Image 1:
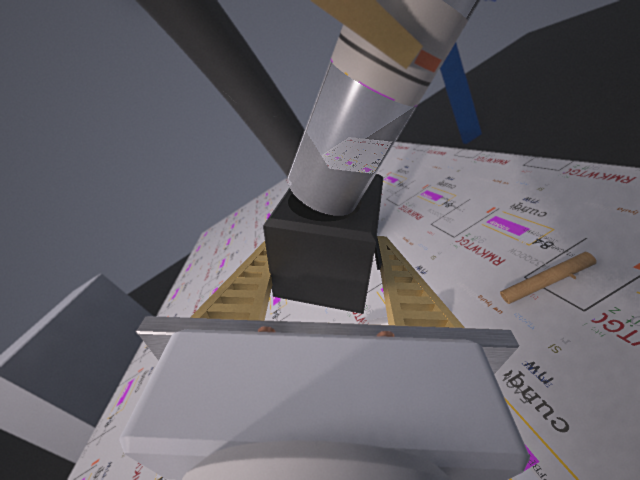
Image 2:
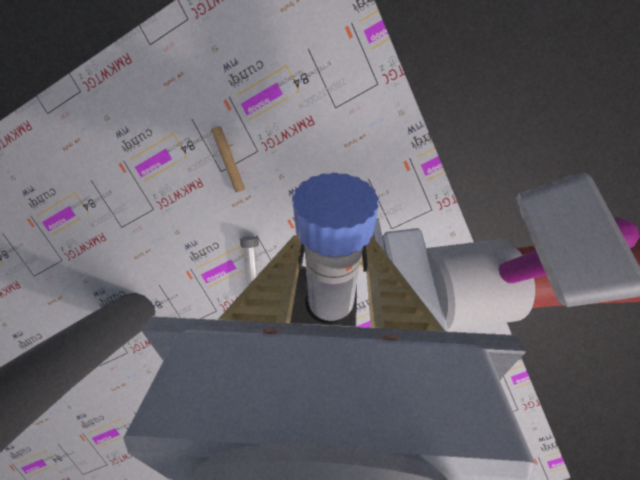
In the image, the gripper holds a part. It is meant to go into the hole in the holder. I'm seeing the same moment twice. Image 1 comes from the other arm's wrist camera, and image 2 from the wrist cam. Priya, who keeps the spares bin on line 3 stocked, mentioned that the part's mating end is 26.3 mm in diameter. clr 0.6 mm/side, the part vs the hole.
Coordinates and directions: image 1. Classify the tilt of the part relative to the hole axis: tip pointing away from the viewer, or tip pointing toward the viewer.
Away
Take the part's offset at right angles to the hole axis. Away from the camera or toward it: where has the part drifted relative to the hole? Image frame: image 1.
Toward it
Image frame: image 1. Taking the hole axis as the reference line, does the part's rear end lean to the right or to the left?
Right
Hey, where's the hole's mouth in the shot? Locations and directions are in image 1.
(324, 200)
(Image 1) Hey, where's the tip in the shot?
(321, 192)
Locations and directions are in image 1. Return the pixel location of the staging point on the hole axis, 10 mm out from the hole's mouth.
(325, 176)
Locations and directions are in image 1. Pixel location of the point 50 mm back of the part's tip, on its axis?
(398, 33)
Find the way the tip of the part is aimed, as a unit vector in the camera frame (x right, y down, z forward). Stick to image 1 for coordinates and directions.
[-0.38, 0.68, 0.63]
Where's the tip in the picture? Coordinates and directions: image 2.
(331, 300)
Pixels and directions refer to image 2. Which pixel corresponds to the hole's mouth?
(327, 300)
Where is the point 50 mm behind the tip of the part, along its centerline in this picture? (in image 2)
(333, 245)
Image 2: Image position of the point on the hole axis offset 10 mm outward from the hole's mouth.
(327, 297)
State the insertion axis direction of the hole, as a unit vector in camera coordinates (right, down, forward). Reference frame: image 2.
[0.02, 0.34, 0.94]
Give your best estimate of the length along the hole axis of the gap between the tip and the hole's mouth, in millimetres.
4.5 mm
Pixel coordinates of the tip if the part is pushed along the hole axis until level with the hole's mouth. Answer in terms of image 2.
(330, 301)
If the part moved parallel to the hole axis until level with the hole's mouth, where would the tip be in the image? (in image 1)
(321, 203)
